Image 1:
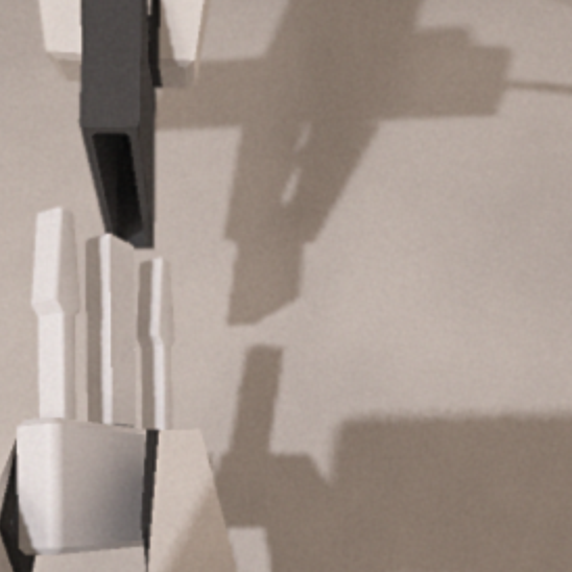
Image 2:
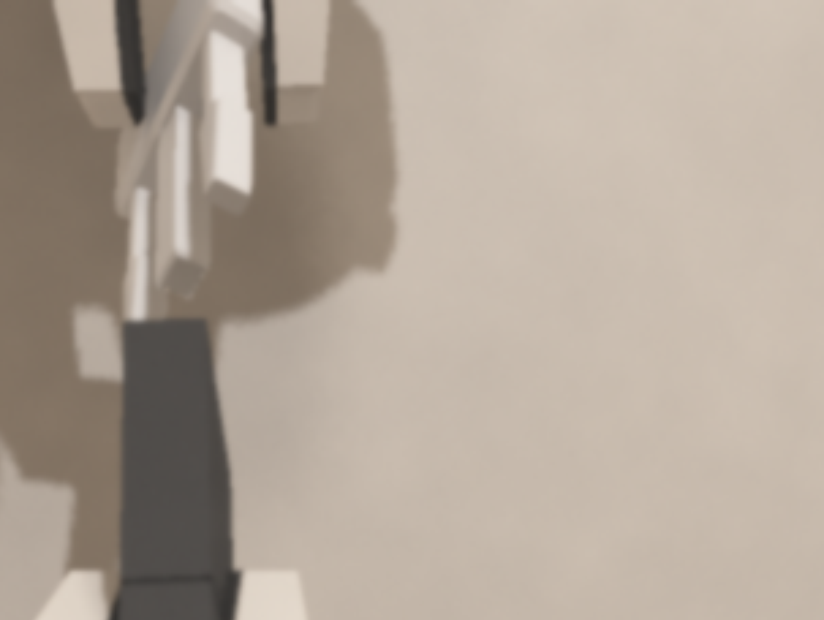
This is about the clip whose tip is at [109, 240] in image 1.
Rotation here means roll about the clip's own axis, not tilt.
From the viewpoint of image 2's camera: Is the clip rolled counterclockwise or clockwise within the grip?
clockwise

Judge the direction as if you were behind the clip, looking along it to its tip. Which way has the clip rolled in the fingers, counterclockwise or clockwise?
counterclockwise

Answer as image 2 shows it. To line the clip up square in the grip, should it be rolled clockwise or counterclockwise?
counterclockwise
